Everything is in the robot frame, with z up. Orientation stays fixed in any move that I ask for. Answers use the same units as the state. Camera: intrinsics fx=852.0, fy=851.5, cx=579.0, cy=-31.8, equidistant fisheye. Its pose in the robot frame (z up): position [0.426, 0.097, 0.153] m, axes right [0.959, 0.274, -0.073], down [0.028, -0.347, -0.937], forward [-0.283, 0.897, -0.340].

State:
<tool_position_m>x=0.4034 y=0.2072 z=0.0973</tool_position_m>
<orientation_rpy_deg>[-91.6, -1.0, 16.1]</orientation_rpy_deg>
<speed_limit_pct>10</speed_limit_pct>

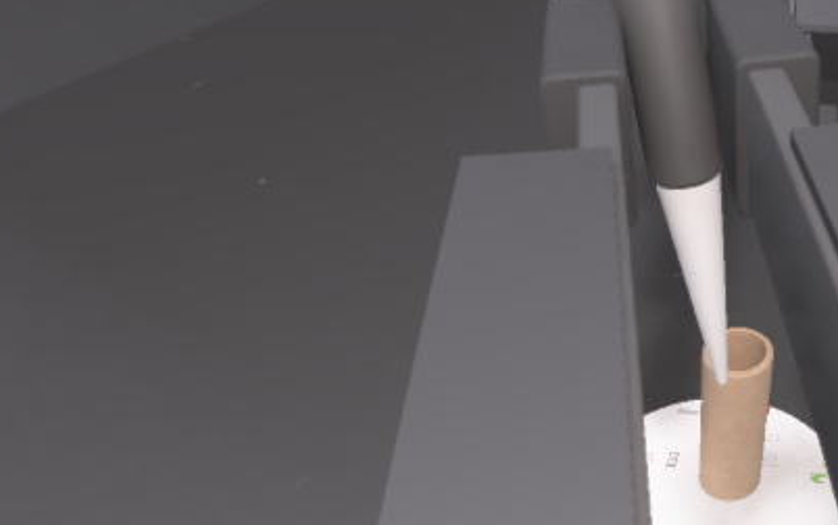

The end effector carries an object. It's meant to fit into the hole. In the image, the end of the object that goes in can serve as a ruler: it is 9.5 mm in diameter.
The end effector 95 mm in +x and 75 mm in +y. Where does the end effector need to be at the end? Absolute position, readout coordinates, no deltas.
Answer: x=0.4984 y=0.2822 z=0.0973
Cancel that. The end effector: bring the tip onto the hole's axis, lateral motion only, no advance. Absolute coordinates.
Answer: x=0.4045 y=0.2195 z=0.0973
